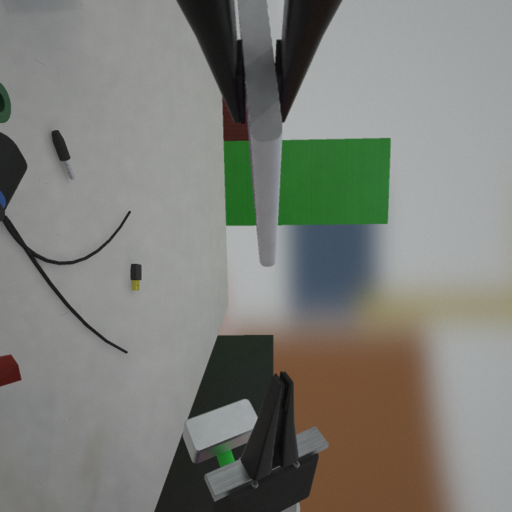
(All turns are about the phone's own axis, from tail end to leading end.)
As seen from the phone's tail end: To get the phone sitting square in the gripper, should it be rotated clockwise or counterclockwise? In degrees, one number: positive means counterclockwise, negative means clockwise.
-5
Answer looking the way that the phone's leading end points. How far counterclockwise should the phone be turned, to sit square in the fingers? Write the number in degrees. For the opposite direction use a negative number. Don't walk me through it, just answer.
-5
